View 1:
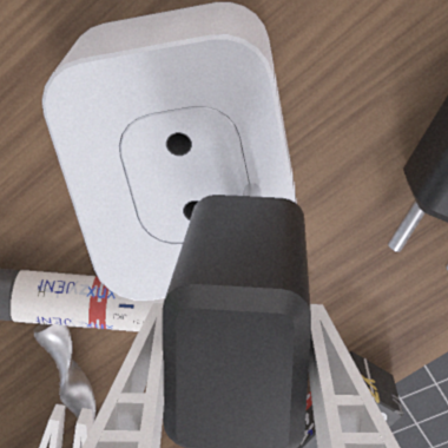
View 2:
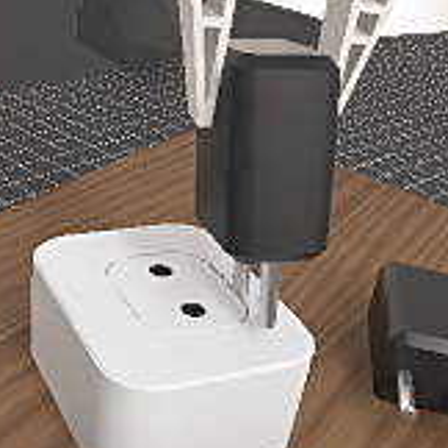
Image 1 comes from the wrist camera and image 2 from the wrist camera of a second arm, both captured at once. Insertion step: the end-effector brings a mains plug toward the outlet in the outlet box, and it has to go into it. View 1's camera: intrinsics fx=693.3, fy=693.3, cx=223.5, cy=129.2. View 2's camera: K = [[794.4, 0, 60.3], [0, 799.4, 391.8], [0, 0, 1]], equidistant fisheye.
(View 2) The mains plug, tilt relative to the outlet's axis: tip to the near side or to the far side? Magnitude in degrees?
6° to the near side

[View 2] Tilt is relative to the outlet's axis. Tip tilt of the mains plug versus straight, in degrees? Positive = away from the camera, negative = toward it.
-6°

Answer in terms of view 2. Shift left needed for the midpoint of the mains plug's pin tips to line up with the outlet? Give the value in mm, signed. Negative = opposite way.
19.5

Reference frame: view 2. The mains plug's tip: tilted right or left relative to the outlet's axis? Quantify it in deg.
6° right

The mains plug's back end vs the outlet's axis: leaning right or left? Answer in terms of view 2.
Left

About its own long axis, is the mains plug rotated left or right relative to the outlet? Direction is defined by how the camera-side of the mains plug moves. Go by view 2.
Left

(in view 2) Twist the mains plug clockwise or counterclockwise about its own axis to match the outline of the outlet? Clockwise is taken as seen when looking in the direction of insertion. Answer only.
Counterclockwise

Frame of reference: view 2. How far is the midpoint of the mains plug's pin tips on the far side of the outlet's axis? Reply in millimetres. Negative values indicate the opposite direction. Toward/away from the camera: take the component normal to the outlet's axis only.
-5.5
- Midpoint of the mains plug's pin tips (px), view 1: (251, 225)
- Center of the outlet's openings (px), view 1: (187, 178)
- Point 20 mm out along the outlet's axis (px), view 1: (180, 221)
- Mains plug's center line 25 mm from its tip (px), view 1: (246, 273)
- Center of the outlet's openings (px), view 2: (176, 289)
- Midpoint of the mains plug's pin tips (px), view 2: (252, 309)
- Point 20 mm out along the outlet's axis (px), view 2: (186, 218)
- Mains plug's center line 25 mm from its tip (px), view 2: (259, 211)
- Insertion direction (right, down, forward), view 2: [-0.04, 0.77, 0.63]
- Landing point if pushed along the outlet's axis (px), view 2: (251, 315)
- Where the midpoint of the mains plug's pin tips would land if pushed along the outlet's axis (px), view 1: (251, 222)

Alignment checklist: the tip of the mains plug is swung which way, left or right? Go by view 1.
right
